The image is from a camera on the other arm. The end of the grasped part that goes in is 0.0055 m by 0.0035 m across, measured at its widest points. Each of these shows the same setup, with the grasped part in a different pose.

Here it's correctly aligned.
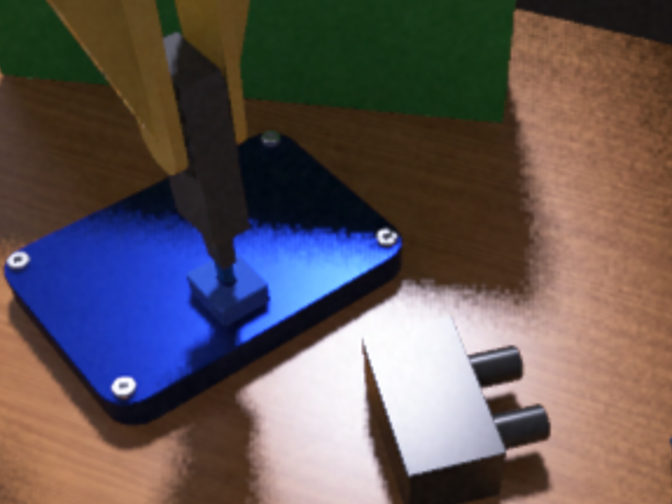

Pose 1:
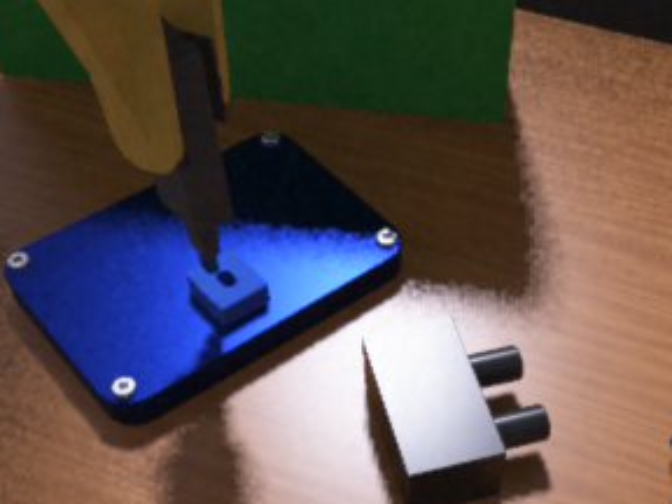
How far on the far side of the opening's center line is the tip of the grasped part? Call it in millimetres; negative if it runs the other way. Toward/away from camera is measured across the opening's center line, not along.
-3.0

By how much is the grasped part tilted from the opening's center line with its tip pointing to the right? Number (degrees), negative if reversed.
0

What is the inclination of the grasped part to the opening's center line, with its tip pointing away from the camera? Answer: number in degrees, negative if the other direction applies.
0
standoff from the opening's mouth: 7.7 mm

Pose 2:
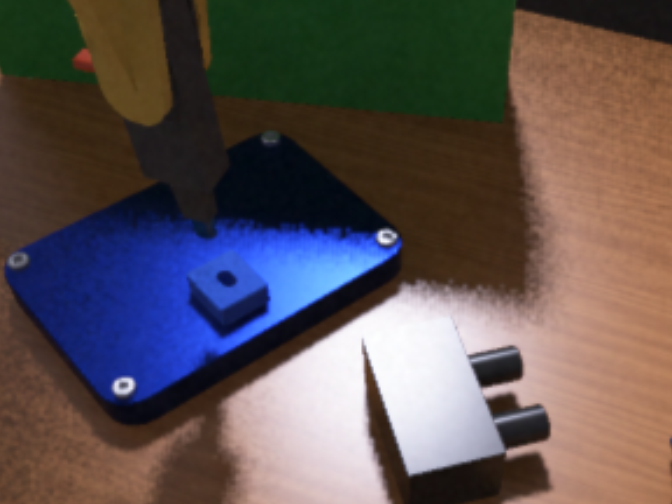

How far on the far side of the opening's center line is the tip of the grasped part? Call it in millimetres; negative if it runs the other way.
-1.0

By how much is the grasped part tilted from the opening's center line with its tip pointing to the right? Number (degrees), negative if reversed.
3
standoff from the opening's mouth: 16.4 mm
